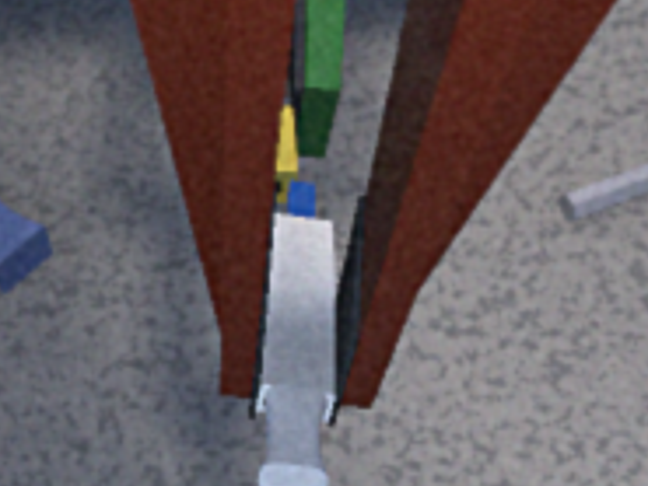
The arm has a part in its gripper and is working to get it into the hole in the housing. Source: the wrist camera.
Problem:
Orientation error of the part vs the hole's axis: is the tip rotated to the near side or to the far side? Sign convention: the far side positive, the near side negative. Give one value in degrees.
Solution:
20

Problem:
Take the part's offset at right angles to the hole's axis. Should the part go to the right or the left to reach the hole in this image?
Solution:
The left

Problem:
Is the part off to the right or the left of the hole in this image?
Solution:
The right

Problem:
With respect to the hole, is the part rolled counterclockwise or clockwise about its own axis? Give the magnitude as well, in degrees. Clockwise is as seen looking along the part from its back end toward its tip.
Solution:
Unclear from this view: probably between 20° clockwise and 27° counterclockwise. A closer look or another angle would help.

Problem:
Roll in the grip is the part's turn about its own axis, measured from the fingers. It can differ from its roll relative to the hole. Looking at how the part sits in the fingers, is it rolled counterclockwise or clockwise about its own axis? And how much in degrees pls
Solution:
Unclear from this view: probably between 12° clockwise and 35° counterclockwise. I'd look again from closer, or from another side.

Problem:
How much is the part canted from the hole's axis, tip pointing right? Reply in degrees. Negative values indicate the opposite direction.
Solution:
4

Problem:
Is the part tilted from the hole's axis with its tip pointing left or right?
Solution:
Right

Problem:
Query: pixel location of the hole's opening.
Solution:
(267, 187)

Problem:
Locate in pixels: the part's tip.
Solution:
(301, 189)

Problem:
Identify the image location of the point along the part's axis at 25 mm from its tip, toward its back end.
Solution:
(298, 281)

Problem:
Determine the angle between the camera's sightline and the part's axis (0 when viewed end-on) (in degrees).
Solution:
28

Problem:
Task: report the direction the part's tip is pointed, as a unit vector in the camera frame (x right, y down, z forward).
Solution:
[0.10, -0.62, 0.78]

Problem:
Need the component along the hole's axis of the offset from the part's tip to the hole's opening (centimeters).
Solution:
0.08

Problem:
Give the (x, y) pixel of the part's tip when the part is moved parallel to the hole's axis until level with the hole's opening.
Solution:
(301, 185)

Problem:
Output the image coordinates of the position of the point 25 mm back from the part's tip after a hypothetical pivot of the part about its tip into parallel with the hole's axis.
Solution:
(315, 328)
